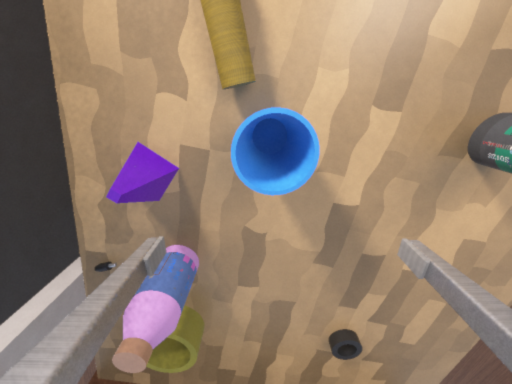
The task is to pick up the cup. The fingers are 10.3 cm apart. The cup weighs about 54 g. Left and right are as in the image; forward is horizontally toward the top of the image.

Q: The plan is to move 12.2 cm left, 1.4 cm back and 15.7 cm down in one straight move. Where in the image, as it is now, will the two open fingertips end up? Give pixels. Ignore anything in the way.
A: (116, 170) and (205, 170)

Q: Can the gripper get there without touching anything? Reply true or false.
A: false
